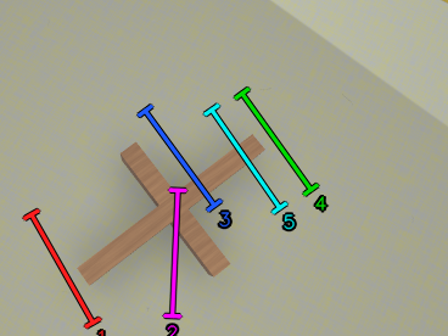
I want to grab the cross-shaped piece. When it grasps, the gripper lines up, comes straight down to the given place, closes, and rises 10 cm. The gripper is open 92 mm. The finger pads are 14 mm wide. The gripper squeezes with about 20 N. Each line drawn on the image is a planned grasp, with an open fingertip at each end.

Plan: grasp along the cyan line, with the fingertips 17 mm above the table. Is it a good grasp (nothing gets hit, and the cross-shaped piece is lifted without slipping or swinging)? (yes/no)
yes
